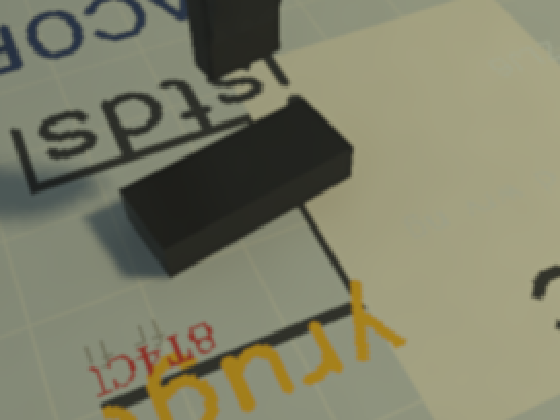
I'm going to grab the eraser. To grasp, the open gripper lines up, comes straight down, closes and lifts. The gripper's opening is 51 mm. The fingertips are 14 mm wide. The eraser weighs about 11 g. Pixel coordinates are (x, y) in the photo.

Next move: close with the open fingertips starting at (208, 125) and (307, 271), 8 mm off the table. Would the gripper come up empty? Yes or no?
No
